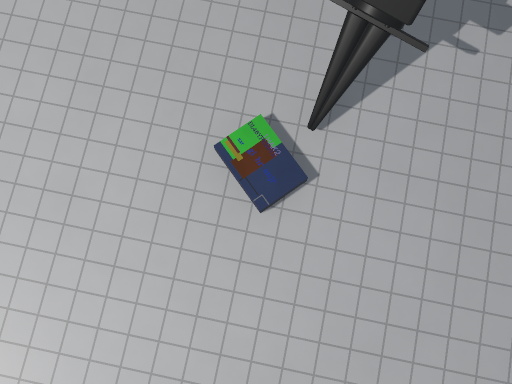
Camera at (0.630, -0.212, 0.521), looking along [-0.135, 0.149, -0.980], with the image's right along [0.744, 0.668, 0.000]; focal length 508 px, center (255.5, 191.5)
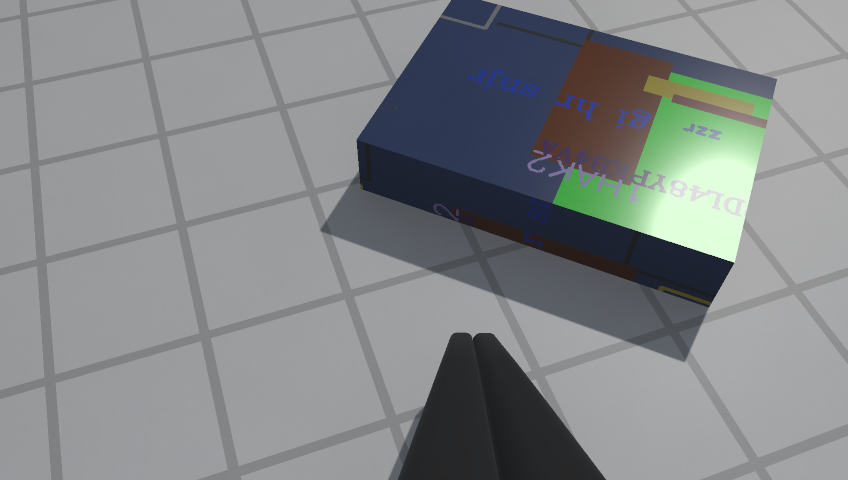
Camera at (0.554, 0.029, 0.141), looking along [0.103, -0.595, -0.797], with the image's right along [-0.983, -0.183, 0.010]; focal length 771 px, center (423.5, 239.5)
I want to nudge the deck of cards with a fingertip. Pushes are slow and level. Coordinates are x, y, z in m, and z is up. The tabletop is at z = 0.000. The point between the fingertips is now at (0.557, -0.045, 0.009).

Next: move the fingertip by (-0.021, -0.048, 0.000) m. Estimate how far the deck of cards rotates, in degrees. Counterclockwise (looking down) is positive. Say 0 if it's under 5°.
14

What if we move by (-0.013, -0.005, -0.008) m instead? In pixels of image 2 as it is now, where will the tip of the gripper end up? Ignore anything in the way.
(537, 358)
